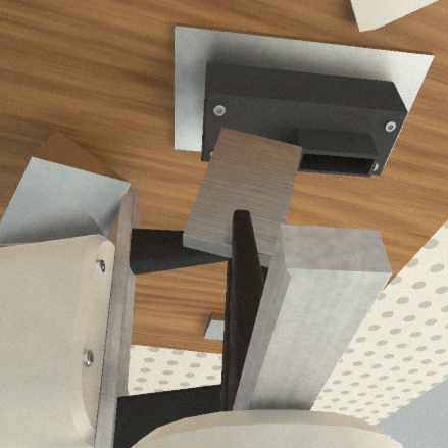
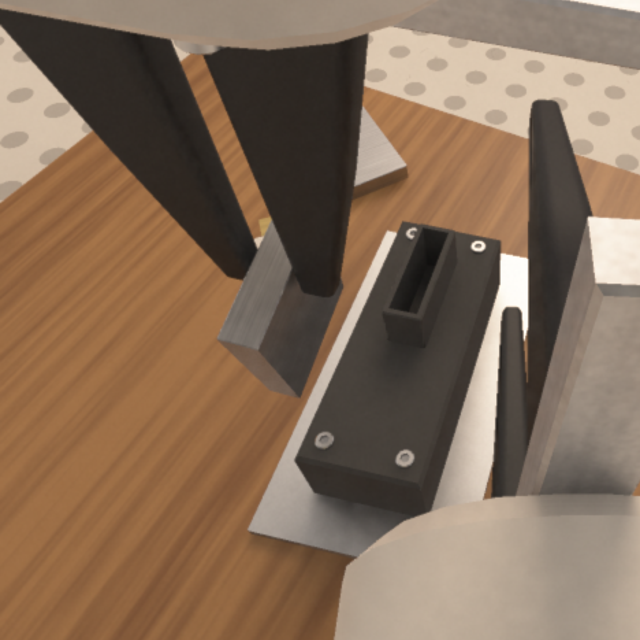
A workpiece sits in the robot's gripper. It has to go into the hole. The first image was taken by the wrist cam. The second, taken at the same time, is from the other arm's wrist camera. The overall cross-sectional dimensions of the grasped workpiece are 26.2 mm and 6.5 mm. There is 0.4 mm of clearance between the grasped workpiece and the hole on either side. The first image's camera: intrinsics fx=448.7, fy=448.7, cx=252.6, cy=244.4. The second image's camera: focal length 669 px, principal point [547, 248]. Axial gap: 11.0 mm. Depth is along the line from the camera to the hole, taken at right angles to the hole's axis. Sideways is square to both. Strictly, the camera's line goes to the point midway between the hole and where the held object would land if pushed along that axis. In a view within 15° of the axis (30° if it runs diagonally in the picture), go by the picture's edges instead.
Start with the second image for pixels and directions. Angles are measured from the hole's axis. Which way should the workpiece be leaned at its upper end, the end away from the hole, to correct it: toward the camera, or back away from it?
Back away from it
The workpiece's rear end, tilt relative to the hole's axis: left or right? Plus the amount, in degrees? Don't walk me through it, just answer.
Right, 1 degree
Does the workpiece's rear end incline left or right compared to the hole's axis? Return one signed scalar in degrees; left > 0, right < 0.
-1
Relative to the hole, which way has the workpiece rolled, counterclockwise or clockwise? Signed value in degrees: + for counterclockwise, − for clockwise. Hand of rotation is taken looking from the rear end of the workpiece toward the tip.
0
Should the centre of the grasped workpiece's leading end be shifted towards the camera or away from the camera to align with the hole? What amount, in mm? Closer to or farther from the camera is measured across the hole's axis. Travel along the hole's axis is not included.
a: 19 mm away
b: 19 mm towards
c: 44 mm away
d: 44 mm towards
a
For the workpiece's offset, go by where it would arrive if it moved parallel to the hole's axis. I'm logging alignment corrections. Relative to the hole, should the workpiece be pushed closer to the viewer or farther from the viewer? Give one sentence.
It should be pushed farther from the viewer.
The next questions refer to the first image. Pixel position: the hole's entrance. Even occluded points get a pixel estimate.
[336, 164]
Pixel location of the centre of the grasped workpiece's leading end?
[260, 143]
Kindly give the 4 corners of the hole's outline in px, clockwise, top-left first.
[303, 153], [374, 159], [368, 174], [299, 169]
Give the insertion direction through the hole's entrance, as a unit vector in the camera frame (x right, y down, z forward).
[-0.05, -0.76, 0.65]
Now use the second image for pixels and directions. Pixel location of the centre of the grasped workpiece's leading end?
[308, 336]
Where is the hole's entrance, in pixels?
[420, 268]
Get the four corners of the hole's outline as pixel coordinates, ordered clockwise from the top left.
[422, 227], [448, 232], [417, 314], [388, 308]
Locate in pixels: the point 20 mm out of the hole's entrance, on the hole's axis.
[412, 218]
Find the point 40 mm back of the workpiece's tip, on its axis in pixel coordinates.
[273, 273]
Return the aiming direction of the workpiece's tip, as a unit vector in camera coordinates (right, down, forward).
[-0.18, 0.38, 0.91]
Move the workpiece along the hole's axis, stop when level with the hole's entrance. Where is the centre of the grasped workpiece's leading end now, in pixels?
[318, 361]
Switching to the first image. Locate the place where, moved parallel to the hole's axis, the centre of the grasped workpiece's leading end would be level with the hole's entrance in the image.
[259, 124]
